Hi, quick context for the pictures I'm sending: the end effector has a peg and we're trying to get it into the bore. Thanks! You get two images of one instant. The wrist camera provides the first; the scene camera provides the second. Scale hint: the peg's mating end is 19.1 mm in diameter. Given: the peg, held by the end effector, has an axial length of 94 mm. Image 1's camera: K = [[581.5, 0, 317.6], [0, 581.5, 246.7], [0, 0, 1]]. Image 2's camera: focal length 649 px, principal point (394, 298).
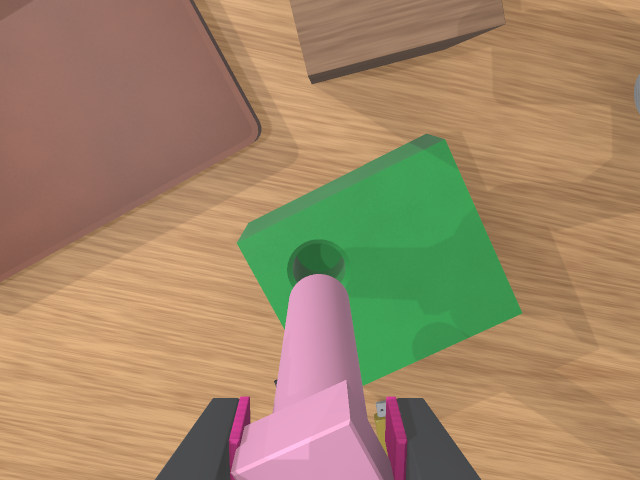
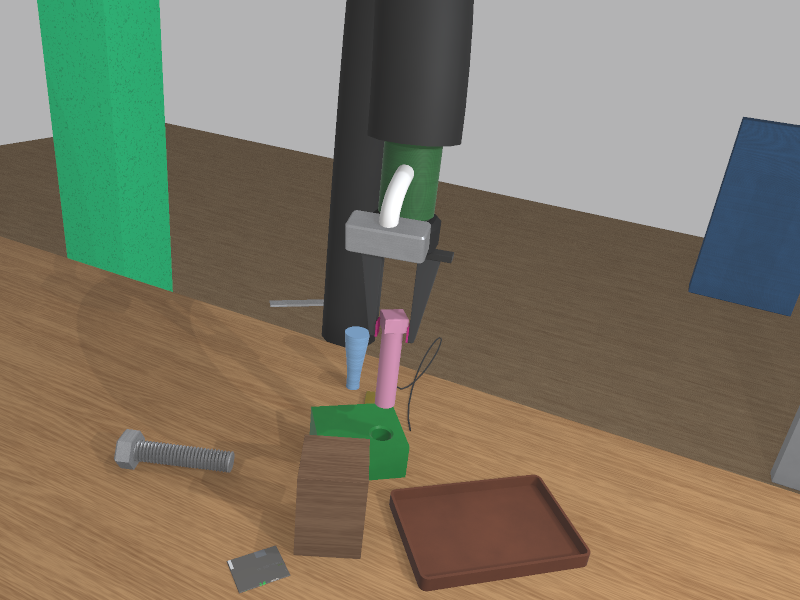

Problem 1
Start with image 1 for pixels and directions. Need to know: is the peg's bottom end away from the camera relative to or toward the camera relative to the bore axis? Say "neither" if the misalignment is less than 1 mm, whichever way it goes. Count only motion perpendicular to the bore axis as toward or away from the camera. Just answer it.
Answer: neither
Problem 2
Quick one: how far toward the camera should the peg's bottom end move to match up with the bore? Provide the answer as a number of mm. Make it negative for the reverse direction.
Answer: 0.4
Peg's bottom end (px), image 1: (319, 303)
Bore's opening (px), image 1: (319, 270)
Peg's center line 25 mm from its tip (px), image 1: (319, 333)
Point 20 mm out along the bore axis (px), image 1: (319, 286)
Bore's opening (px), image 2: (381, 433)
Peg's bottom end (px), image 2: (384, 402)
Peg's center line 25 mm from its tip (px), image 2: (387, 380)
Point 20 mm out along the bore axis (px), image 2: (383, 416)
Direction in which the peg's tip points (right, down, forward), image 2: [-0.10, 0.90, 0.42]
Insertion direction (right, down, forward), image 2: [-0.10, 0.90, 0.42]
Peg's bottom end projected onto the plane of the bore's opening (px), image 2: (381, 432)
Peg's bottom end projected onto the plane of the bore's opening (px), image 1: (319, 271)
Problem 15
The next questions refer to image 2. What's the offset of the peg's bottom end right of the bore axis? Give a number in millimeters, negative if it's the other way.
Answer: 0.1
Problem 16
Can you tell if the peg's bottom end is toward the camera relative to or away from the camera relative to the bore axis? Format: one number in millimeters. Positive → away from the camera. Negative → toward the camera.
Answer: 0.4
